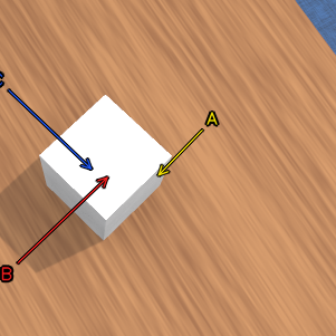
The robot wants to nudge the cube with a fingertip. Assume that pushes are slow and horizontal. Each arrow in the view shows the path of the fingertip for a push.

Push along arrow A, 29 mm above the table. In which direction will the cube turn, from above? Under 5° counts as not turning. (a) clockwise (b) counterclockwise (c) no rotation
a
